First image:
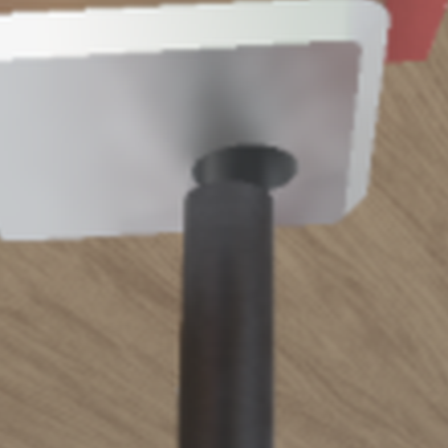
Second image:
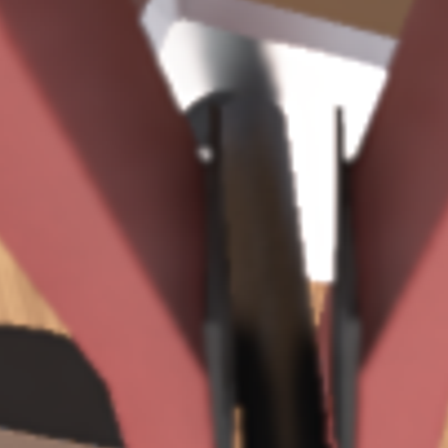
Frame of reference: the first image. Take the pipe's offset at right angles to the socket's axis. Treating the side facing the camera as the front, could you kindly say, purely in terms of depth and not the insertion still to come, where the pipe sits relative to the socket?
Behind it
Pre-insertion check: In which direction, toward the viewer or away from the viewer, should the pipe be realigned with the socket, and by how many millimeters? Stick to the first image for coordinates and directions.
Toward the viewer, 2 mm
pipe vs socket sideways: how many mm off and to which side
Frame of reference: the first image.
2 mm, left
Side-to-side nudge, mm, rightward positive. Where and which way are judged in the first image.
2 mm
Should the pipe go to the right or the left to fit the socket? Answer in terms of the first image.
It should go to the right.
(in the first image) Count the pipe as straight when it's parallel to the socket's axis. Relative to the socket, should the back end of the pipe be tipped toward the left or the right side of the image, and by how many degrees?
Toward the right side, 4 degrees
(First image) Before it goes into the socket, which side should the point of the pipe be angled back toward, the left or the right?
It should be angled back toward the left.
